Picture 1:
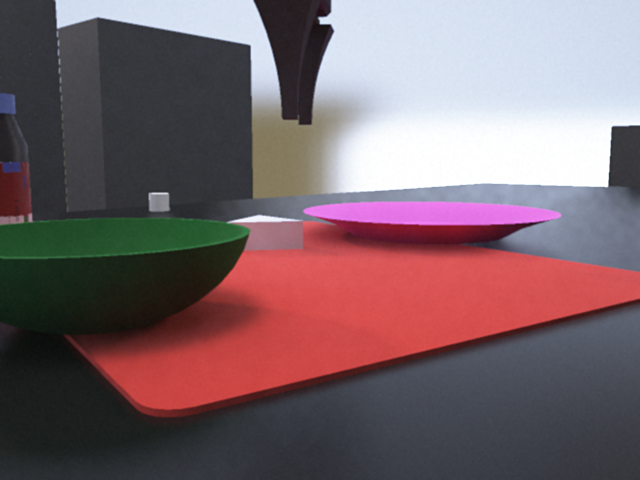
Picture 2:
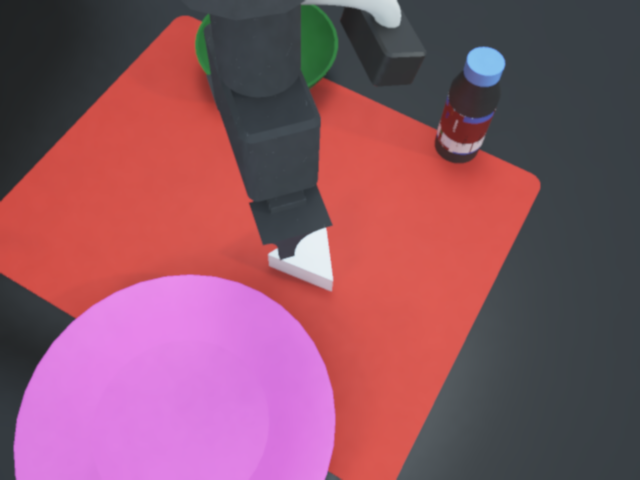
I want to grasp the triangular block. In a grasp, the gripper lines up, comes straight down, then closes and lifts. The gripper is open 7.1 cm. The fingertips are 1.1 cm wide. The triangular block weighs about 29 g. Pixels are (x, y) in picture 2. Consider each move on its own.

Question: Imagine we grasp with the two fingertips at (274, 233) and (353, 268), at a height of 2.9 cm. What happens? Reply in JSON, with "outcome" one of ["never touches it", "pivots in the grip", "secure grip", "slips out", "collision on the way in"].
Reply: {"outcome": "never touches it"}

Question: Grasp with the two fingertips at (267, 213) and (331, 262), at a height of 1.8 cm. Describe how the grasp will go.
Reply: A finger hits the triangular block on the way in.

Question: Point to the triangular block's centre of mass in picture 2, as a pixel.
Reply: (308, 256)
